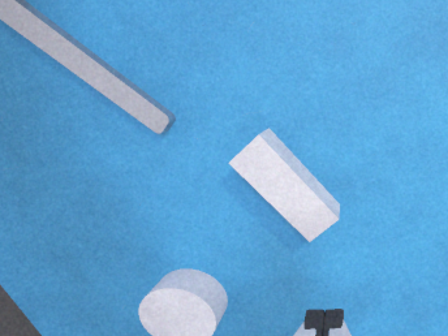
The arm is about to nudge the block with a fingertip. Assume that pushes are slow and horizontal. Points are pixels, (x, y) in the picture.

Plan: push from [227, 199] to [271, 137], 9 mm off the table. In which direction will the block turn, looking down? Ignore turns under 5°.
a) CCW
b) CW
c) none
b

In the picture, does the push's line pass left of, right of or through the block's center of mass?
Left of it

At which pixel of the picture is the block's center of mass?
[289, 185]

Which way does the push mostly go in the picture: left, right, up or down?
up
